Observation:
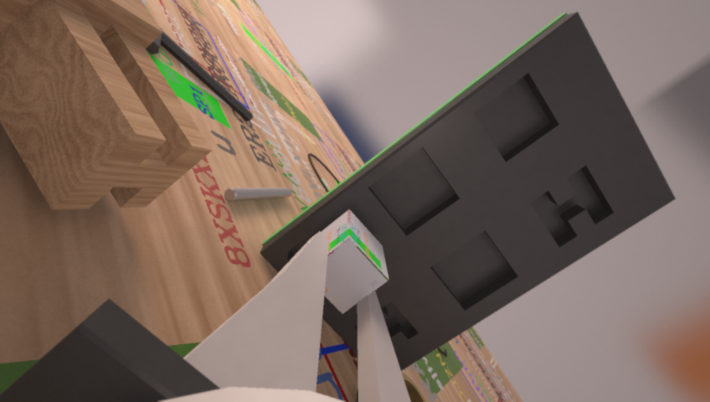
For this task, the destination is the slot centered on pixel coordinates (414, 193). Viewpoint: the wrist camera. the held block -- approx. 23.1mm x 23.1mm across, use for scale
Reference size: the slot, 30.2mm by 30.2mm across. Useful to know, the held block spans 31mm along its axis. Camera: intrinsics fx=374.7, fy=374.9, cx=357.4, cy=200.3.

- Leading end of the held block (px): (346, 242)
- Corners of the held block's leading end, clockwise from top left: (310, 240), (349, 209), (382, 245), (343, 274)
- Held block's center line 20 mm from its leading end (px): (346, 263)
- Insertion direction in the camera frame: [-0.02, -0.31, 0.95]
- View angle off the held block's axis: 25°
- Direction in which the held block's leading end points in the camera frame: [-0.02, -0.31, 0.95]
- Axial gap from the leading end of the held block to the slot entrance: 6.9 mm
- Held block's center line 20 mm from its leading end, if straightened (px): (346, 263)
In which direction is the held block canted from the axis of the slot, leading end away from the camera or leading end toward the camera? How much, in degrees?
0°
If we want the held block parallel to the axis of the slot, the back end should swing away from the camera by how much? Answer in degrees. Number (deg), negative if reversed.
0
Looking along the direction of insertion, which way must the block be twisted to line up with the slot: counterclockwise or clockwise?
clockwise
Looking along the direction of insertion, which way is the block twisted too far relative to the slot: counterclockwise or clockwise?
counterclockwise
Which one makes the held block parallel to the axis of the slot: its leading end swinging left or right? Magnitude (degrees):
0°
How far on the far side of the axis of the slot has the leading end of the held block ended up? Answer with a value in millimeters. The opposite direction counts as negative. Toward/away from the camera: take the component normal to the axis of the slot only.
+13.8
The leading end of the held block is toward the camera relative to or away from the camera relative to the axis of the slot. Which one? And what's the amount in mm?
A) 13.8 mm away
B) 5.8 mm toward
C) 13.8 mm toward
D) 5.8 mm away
A
